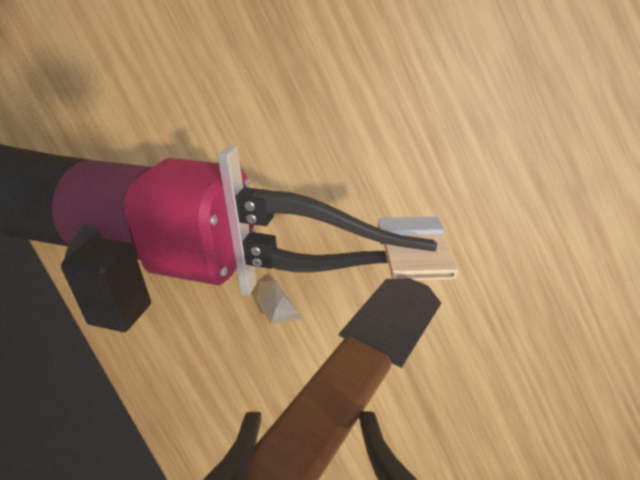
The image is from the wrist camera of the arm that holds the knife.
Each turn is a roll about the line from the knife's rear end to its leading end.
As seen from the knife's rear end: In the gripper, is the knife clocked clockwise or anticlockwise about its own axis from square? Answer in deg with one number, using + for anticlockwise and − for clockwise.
-4

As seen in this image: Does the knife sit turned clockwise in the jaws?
Yes

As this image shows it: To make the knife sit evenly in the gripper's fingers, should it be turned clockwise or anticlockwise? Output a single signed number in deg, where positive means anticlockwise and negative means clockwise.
4
